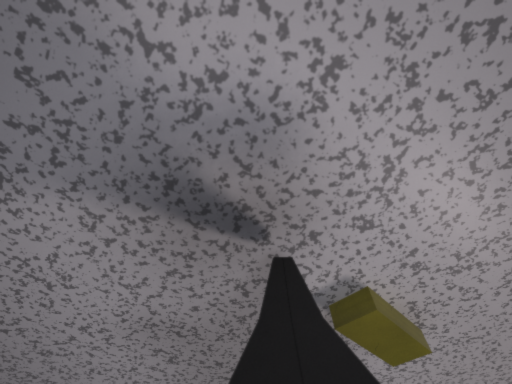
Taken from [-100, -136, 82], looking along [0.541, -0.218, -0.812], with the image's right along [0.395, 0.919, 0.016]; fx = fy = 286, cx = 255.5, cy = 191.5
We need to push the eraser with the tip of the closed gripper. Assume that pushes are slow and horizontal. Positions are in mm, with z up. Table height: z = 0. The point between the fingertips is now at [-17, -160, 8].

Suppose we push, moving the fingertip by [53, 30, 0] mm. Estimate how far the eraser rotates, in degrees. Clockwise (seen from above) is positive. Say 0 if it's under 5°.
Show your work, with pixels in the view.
The push goes from [282, 261] to [382, 313].
In the view, it goes mostly right.
The center of mass is at [381, 329]. Projected to the push's height, it's at [383, 333].
The push's line passes above the center of mass.
Pushing right, above the center of mass, turns it clockwise.
Answer: 13
